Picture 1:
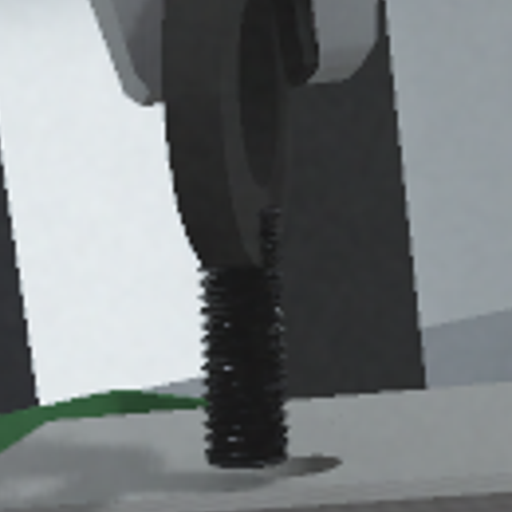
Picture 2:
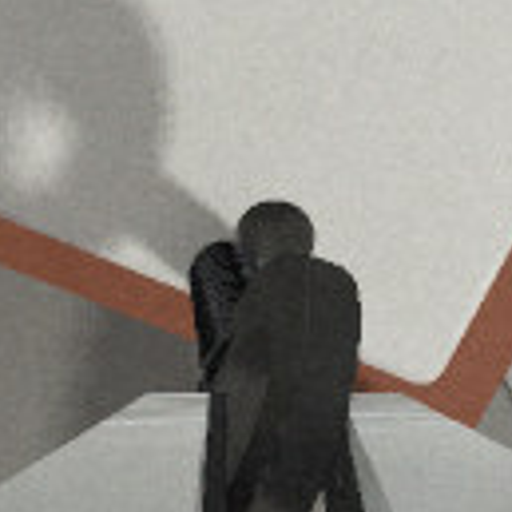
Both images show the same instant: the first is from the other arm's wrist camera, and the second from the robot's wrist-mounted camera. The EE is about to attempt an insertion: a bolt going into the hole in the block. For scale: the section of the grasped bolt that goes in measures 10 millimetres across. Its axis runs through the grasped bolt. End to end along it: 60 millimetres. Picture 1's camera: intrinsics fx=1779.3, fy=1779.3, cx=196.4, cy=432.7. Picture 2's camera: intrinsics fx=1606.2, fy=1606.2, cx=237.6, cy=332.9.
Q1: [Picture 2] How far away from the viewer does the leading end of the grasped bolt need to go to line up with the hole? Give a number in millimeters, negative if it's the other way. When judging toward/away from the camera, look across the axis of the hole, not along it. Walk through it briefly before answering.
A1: Picture 2: leading end at (225, 273), hole at (274, 238)
Picture 1: leading end at (247, 461), hole at (296, 466)
Let g be the gap along the axis, d the offset away from picture 2's camera, and s the offset to the right in picture 2
s ≈ -6.5 mm
In picture 2 it looks 4.2 mm out along the axis: 0.38 g + 0.93 d + 0.04 s = 4.2
In picture 1 it looks 1.3 mm out along the axis: 0.98 g - 0.21 d + 0.05 s = 1.3
Solving: g = 2.5 mm, d = 3.8 mm
Answer: -3.8

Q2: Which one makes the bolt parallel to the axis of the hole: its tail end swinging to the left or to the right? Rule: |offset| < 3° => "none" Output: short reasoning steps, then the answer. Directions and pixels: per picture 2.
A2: Leading end at (225, 273)
50 mm back along its center line: (263, 467)
If it were straight, that would be at (222, 466)
The difference has a component of 41.5 px to the right
At about 9.74 px/mm, that's 41.5 / 9.74 = 4.3 mm
Its tail end leans asin(4.3 / 50) = 5° that way, so its leading end points to the left
Answer: Left
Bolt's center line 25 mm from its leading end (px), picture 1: (238, 241)
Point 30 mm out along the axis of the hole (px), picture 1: (265, 210)
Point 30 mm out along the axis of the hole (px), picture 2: (280, 337)
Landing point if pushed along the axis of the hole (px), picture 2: (225, 266)
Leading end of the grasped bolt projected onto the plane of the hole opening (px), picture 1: (250, 482)

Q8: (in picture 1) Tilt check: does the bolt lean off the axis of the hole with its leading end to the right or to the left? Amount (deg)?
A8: 5° left
